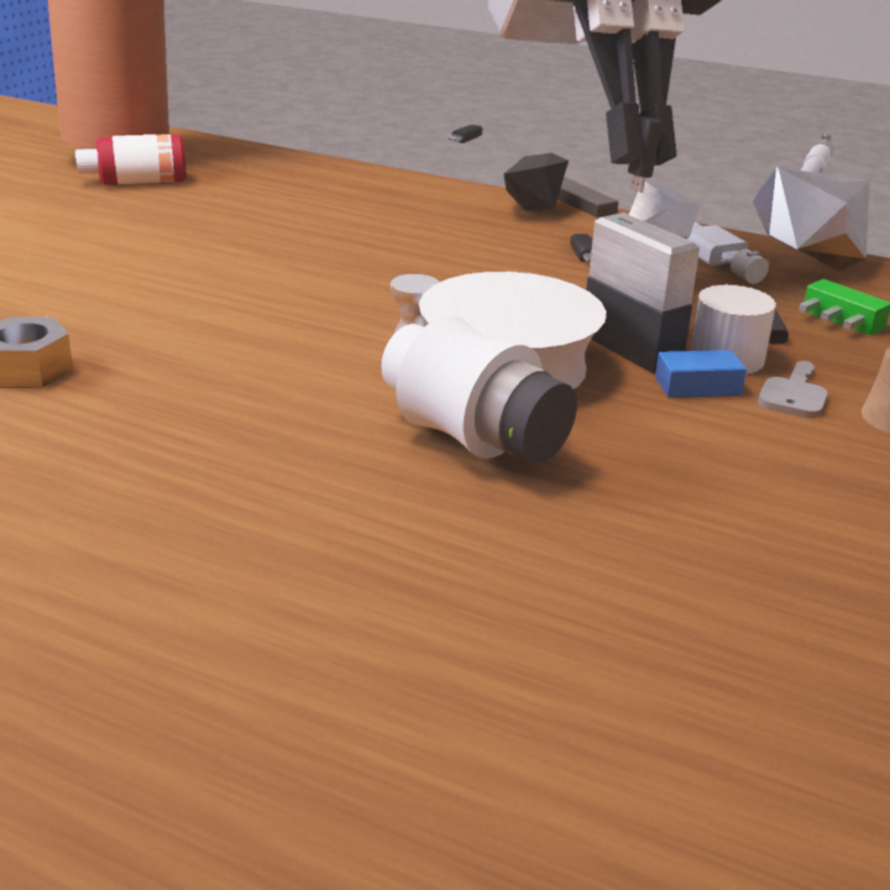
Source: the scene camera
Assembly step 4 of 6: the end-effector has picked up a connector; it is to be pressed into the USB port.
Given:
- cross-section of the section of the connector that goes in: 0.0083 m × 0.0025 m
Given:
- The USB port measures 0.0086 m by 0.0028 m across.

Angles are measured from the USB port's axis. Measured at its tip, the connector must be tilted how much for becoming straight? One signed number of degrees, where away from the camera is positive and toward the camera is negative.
+7°
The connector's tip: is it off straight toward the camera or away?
Toward, by 7°.
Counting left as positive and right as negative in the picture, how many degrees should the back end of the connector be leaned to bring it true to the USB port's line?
3°
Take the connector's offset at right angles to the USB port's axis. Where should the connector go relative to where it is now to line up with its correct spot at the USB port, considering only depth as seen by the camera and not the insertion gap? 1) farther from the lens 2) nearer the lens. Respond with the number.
2
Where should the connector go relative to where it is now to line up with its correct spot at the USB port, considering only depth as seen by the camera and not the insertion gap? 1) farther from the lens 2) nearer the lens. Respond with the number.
2
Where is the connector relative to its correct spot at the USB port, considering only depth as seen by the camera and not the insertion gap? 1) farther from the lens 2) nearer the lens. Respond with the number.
1
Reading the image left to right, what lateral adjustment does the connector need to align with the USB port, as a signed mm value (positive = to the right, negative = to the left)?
-3 mm
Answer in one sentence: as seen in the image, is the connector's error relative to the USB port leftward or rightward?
Its error is rightward.
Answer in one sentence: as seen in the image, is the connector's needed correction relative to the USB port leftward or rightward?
Its needed correction is leftward.
